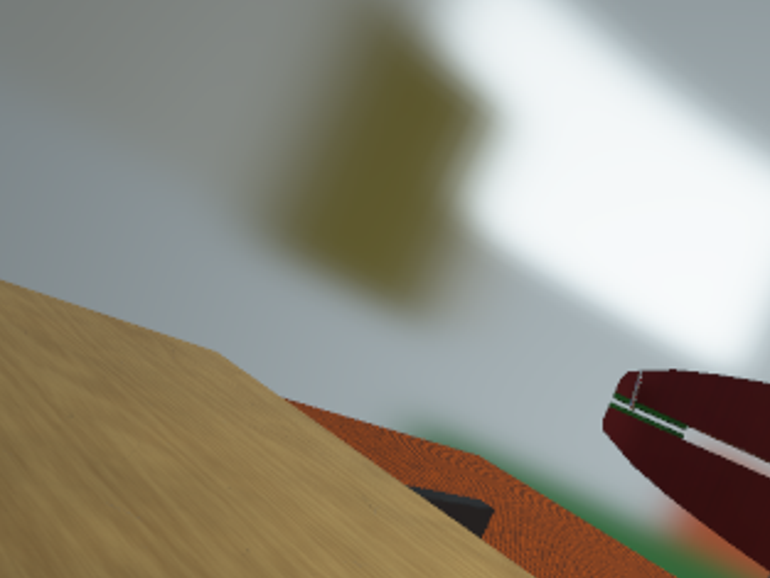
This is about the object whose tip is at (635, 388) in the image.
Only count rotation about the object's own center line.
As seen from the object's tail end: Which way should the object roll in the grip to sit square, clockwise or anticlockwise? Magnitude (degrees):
Anticlockwise, 7.4°
